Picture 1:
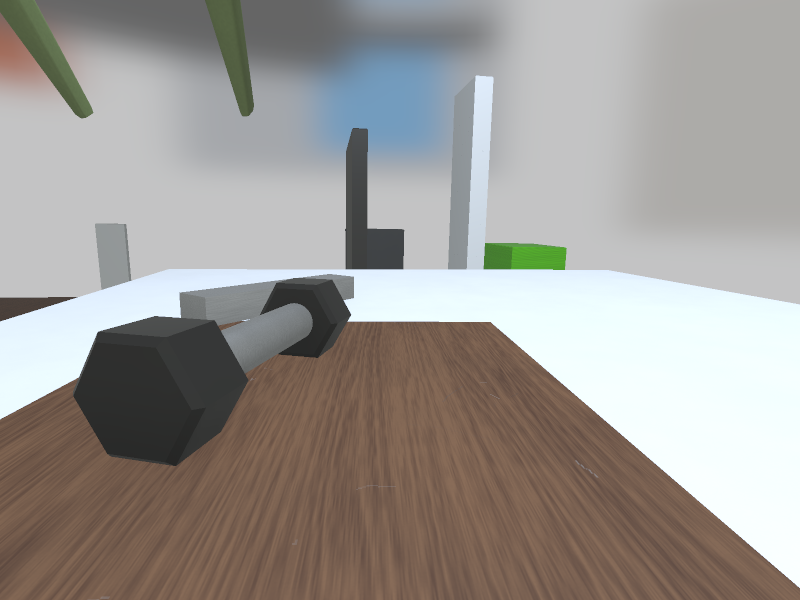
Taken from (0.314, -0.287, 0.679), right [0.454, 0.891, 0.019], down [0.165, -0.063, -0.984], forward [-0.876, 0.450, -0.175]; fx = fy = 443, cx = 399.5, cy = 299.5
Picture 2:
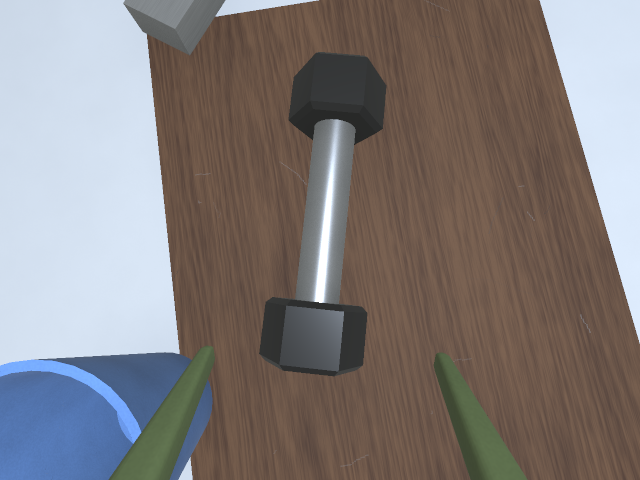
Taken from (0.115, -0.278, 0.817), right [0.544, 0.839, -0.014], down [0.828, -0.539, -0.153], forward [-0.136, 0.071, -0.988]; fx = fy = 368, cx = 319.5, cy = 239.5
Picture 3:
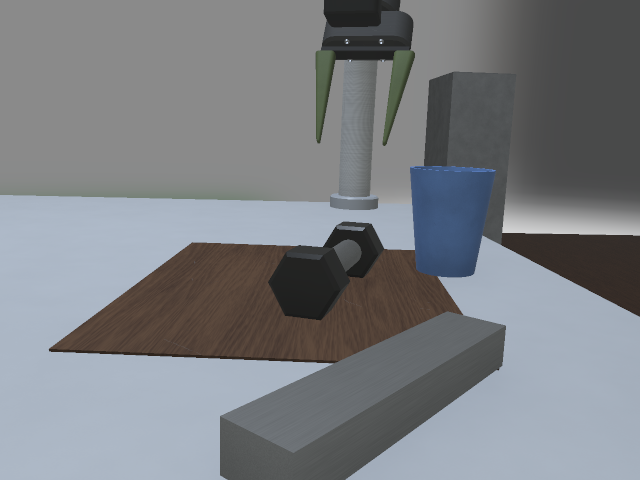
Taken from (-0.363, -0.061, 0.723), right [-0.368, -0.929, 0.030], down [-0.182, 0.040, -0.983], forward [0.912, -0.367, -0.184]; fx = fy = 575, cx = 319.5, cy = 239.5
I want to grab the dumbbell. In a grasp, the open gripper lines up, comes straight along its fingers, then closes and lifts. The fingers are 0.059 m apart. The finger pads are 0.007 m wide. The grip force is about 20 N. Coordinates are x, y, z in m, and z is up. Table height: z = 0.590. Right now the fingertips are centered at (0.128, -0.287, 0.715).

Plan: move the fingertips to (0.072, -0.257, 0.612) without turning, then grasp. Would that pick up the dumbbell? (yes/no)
yes

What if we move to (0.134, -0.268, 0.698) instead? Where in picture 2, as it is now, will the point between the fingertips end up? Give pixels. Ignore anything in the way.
(384, 330)

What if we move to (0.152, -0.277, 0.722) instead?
(410, 427)

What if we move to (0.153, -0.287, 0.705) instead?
(371, 427)

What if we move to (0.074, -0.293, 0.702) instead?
(215, 213)

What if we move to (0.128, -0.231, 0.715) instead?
(492, 244)
